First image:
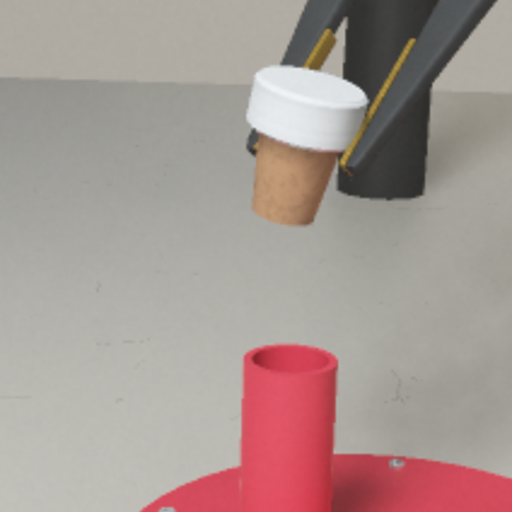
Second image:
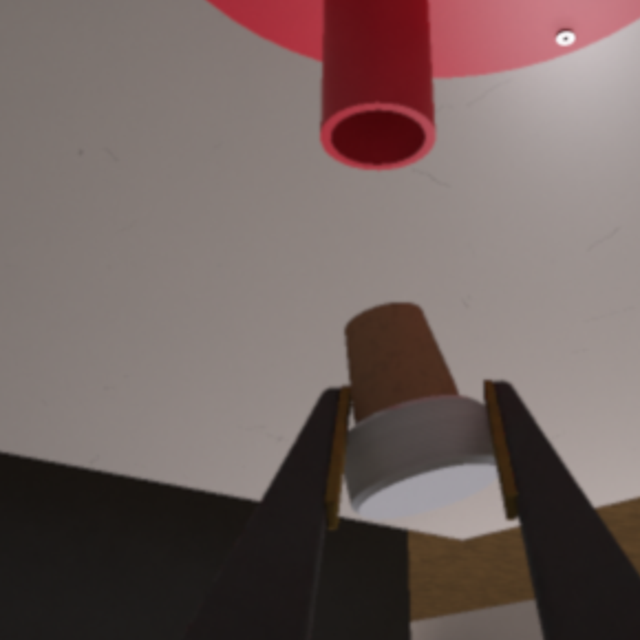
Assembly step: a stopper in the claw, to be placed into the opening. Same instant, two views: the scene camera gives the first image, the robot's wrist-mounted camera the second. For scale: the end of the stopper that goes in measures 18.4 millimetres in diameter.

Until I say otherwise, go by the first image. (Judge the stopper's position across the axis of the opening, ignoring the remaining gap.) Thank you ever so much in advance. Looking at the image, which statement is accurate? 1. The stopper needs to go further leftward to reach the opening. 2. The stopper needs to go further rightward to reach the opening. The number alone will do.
2

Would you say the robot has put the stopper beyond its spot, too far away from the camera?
No

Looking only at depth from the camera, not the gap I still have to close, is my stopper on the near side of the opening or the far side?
It's on the near side.

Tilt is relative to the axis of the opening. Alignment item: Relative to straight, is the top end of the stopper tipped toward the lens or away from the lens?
The top end is tipped 7.8° toward the lens.

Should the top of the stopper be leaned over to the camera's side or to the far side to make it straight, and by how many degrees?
To the far side, 7.8 degrees.

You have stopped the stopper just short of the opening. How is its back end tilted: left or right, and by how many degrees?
Right, 10.3°
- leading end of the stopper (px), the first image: [283, 213]
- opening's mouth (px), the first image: [290, 359]
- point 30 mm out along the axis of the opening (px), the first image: [295, 237]
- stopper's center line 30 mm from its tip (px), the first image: [311, 89]
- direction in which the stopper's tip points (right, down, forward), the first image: [-0.22, 0.91, 0.34]
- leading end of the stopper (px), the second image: [383, 322]
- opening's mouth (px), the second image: [378, 138]
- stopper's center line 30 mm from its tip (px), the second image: [427, 483]
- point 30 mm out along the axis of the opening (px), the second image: [380, 275]
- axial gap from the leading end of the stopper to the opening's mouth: 36.8 mm
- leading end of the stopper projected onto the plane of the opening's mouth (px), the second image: [381, 153]
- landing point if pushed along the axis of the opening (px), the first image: [277, 364]
